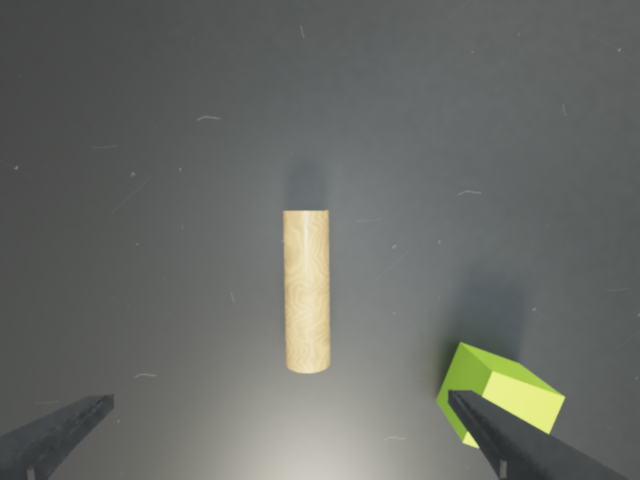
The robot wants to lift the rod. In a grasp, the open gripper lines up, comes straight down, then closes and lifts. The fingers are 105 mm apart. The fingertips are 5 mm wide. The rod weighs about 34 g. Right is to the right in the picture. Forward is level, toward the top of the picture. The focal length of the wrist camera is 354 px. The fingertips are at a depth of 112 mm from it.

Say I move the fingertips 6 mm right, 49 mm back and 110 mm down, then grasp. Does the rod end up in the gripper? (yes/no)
no

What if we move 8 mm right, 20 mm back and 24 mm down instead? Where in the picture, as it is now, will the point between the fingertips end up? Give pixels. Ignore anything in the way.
[309, 414]

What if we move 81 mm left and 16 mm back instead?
[26, 449]

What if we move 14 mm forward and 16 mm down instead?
[285, 338]

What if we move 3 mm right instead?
[291, 398]
